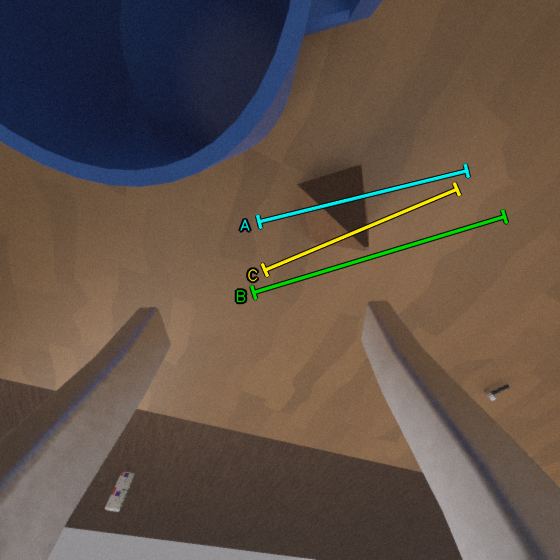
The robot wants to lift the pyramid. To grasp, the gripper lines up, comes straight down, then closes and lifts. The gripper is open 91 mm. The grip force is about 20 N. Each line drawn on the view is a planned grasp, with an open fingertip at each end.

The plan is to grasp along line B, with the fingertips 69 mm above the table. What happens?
The fingers miss it, and close on air.
